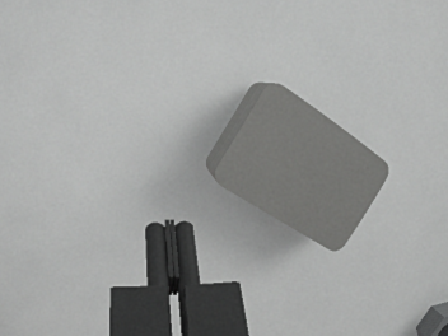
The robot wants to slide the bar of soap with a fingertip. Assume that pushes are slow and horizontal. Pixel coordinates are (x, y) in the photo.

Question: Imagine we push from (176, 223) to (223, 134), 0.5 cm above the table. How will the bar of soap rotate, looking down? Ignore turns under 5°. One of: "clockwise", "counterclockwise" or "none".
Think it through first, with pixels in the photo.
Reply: In the photo, it goes mostly up.
The center of mass is at (300, 167). Projected to the push's height, it's at (295, 164).
The push's line passes left of the center of mass.
Pushing up, left of the center of mass, turns it clockwise.
Answer: clockwise
